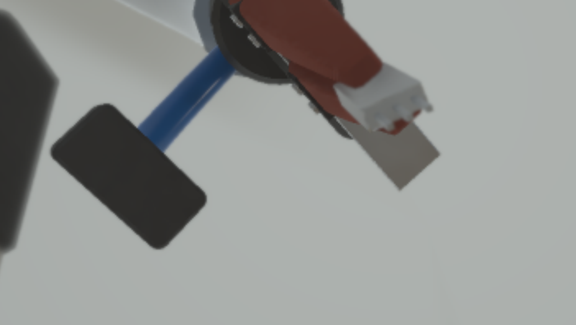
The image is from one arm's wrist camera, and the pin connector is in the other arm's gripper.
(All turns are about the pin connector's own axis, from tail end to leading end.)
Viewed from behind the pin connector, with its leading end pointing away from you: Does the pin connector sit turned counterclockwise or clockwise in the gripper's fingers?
Counterclockwise
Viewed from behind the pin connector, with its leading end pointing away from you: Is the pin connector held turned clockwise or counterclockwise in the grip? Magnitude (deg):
Counterclockwise, 17°
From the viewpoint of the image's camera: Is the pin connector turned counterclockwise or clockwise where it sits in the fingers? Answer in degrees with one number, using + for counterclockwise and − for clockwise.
-17
